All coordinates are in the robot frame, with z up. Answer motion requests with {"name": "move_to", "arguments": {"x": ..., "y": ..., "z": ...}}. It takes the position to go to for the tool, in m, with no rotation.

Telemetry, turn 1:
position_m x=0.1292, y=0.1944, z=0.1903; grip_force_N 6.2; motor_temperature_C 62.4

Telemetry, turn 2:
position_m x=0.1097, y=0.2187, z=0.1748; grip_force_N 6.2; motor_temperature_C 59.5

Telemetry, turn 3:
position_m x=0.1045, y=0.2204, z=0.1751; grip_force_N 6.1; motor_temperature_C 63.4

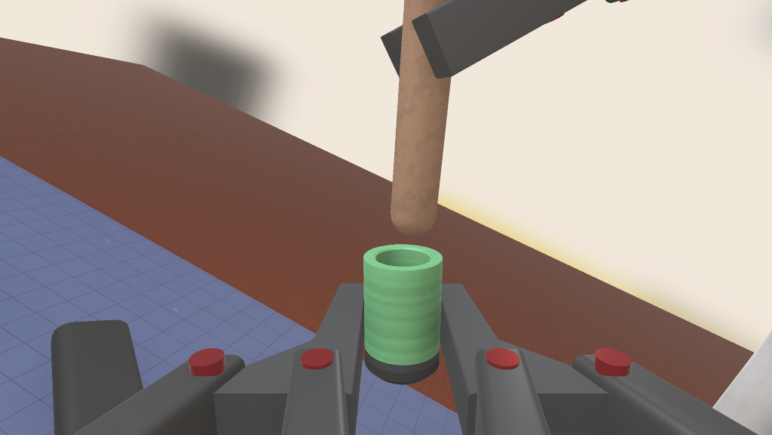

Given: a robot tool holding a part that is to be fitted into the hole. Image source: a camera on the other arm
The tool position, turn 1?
x=0.1292, y=0.1944, z=0.1903
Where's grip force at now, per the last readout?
6.1 N
